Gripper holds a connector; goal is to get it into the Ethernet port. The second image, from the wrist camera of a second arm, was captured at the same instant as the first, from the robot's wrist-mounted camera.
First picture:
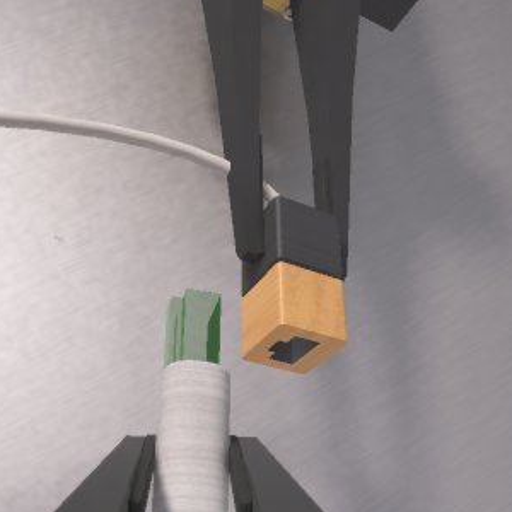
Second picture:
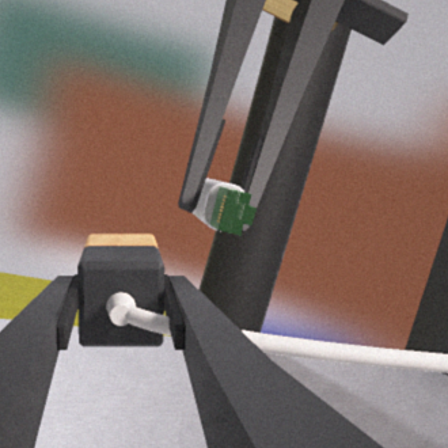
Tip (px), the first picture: [197, 306]
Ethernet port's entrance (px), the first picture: [293, 350]
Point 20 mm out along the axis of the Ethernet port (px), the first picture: [297, 431]
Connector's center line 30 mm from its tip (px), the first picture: [191, 454]
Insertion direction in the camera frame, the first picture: [0.00, -0.92, 0.40]
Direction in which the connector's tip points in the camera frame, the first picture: [0.02, -0.93, 0.38]
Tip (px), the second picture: [234, 212]
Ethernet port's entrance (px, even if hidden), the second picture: [120, 268]
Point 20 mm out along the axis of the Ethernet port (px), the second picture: [120, 253]
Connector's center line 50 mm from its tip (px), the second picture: [207, 199]
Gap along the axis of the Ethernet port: 5.0 mm
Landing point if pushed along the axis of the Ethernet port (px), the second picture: [238, 214]
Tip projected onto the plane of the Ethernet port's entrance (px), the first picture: [197, 284]
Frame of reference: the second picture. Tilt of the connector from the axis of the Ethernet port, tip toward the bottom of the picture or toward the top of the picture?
Up
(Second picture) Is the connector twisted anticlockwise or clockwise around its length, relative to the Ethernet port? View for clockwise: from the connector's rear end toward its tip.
Anticlockwise
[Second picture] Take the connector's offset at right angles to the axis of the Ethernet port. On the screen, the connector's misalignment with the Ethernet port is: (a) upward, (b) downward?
(a) upward
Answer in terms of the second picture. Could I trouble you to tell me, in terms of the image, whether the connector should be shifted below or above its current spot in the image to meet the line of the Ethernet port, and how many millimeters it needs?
Below, 14.5 mm
